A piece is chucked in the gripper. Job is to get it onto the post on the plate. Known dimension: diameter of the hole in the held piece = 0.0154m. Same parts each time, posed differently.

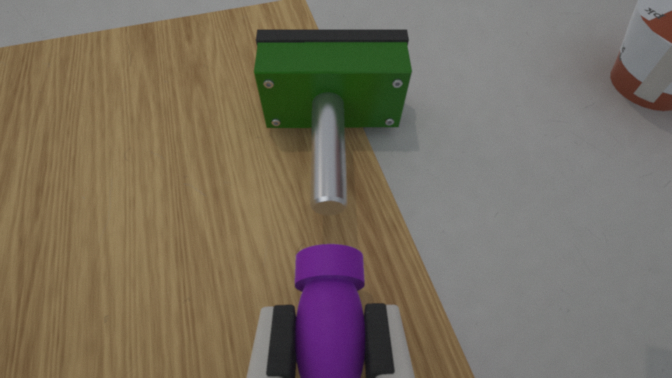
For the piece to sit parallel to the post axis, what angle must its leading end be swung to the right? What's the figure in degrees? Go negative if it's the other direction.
0

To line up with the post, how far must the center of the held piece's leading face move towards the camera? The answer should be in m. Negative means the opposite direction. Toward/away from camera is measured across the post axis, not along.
0.0000

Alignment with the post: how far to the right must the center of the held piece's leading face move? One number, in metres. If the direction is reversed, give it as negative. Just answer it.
0.0000

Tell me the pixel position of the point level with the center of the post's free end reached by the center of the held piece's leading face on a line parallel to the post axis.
(328, 208)

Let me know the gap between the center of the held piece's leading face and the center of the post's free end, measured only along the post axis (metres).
0.0192 m

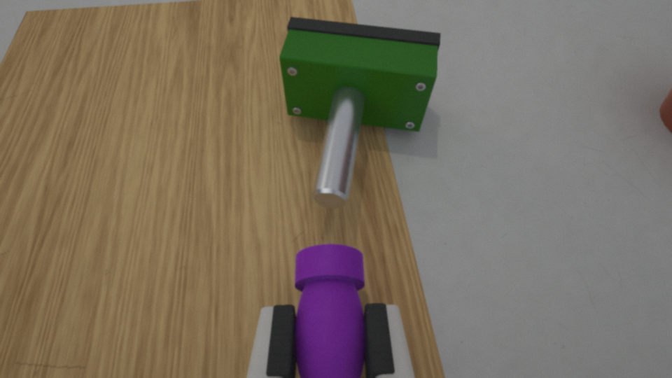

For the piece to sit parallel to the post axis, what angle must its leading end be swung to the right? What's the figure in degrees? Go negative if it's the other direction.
10

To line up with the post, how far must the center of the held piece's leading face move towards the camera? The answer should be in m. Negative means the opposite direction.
0.0010

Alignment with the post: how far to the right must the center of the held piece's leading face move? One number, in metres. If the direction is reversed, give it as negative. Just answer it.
-0.0036

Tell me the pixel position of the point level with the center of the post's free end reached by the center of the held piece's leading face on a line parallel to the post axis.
(338, 203)

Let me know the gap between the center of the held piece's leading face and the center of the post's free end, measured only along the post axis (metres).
0.0213 m

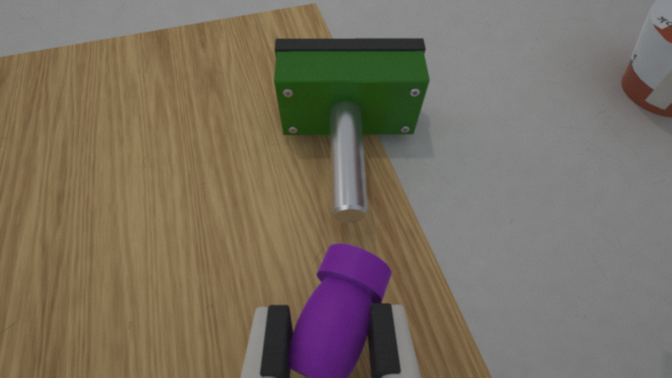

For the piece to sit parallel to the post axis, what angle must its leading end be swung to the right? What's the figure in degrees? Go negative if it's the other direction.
-24

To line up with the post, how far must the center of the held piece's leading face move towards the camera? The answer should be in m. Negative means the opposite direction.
-0.0033

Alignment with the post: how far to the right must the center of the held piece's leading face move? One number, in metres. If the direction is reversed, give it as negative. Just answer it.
-0.0028

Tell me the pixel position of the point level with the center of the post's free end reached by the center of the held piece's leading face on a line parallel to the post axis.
(356, 211)

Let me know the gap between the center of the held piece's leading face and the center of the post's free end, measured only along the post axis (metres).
0.0192 m

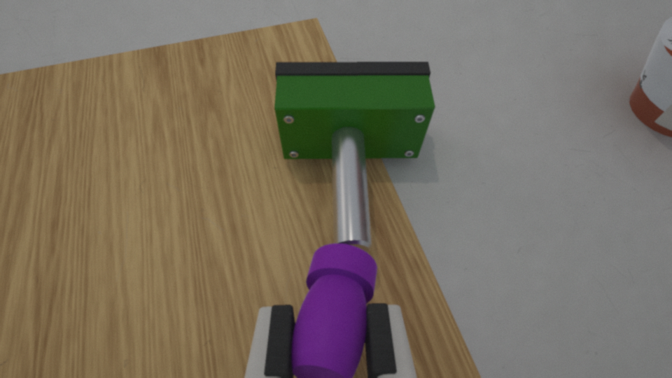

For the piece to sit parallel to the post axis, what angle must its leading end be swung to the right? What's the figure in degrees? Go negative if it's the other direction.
-12

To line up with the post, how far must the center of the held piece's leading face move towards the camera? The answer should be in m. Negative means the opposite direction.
-0.0005

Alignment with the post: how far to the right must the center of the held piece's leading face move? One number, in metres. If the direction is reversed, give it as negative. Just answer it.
0.0032

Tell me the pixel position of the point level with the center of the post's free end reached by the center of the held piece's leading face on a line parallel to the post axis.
(344, 250)

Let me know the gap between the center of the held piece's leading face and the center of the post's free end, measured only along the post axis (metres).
0.0052 m

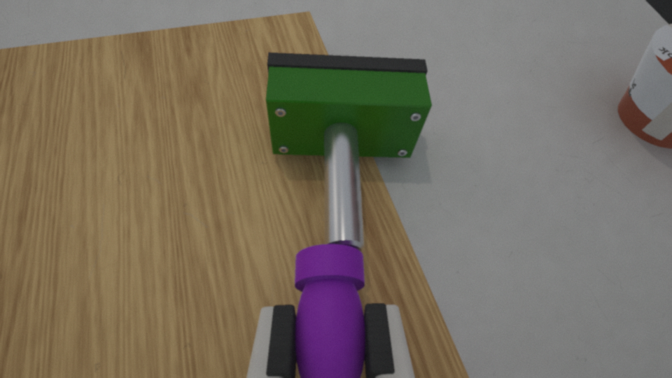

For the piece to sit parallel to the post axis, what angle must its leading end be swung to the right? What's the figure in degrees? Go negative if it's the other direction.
0

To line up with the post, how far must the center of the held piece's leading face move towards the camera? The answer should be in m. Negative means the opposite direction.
-0.0006

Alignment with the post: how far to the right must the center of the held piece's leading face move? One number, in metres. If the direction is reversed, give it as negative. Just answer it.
0.0054

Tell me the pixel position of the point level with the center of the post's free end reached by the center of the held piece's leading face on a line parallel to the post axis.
(329, 250)

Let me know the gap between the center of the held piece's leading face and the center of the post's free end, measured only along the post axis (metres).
0.0023 m

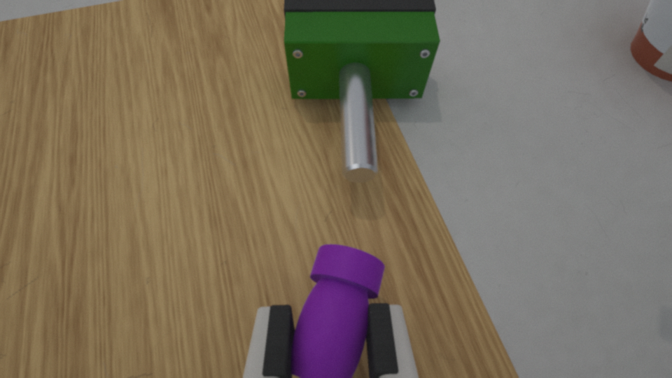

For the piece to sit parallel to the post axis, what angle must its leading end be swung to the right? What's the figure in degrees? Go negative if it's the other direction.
-17

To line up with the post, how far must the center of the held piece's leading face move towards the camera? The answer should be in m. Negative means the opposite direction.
-0.0015

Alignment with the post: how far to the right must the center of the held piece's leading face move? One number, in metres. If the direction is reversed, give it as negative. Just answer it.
0.0046

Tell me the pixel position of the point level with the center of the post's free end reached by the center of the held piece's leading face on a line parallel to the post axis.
(348, 174)

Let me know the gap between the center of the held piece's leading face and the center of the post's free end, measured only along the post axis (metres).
0.0334 m

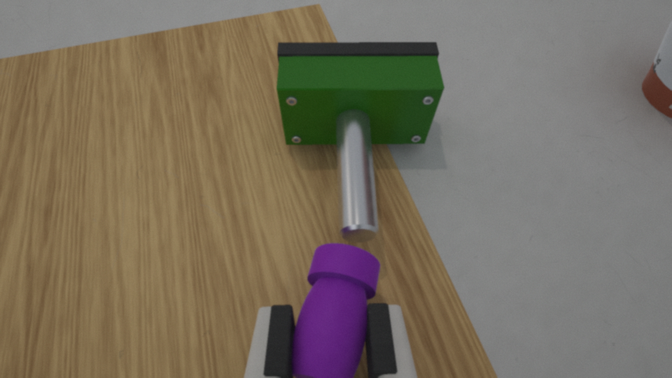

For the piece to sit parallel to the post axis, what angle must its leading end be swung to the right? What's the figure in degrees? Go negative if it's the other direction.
-14

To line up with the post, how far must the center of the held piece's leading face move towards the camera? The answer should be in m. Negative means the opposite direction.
0.0038

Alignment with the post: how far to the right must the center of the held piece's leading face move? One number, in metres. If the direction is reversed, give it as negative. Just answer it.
0.0045

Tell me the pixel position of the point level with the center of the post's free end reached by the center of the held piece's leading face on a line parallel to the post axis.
(346, 240)

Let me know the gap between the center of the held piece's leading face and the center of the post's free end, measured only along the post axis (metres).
0.0070 m

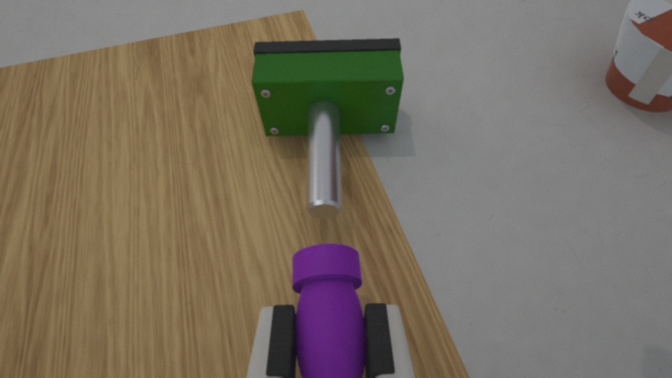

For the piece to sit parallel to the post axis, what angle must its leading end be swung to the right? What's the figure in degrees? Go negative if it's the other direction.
3

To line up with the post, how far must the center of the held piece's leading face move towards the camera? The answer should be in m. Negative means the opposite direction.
-0.0031

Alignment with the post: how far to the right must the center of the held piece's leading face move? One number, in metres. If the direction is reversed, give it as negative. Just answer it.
-0.0006

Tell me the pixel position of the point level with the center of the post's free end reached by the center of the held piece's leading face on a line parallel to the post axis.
(325, 207)

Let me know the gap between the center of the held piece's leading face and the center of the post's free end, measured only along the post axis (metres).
0.0201 m
